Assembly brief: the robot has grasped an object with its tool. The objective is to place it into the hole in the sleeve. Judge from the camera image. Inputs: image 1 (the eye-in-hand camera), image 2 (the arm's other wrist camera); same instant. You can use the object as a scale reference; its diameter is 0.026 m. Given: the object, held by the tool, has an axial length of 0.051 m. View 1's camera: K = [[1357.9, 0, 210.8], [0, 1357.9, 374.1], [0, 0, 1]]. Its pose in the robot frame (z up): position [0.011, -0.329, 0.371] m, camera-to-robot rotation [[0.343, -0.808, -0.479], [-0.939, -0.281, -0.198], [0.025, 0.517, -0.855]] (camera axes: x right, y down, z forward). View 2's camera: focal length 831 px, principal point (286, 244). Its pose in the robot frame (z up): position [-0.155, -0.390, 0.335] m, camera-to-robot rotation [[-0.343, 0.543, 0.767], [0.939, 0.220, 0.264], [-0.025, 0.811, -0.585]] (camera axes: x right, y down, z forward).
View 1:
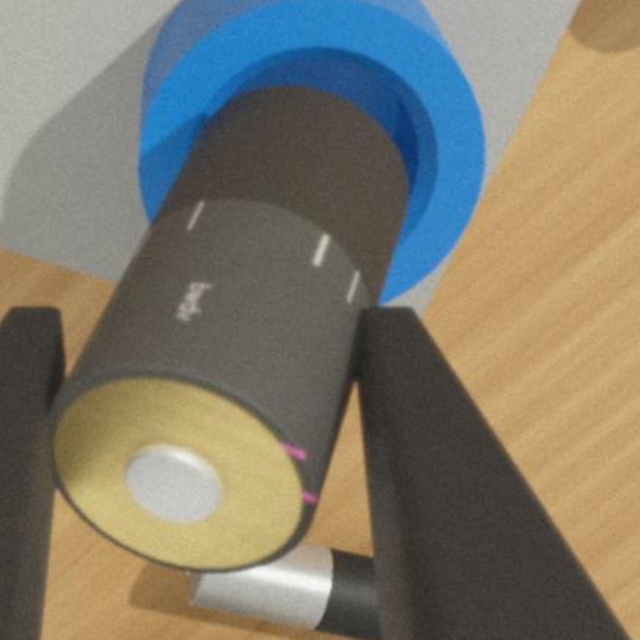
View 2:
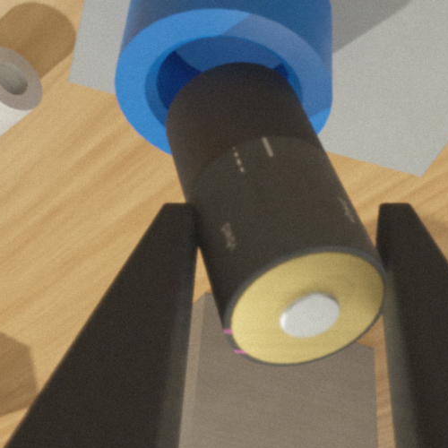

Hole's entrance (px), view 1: (311, 170)
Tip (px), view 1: (298, 182)
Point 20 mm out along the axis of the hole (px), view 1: (328, 242)
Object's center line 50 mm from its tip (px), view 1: (175, 479)
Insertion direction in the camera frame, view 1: [-0.03, -0.52, 0.86]
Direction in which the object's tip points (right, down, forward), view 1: [0.27, -0.64, 0.72]
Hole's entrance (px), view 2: (224, 97)
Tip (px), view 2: (233, 121)
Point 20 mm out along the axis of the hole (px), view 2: (216, 176)
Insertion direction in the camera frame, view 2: [0.03, -0.81, 0.58]
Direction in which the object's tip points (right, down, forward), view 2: [-0.27, -0.67, 0.69]
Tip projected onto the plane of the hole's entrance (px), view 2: (234, 100)
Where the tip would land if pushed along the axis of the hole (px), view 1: (295, 164)
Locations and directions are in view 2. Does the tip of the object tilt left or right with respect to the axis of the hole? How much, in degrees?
Left, 16°
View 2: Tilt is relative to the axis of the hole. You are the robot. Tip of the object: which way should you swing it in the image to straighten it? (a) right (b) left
a
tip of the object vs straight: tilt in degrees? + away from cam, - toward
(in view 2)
+12°
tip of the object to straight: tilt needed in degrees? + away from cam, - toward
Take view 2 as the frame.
-12°
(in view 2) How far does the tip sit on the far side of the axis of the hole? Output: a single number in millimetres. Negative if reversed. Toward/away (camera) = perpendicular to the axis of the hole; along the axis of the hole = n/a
0.5
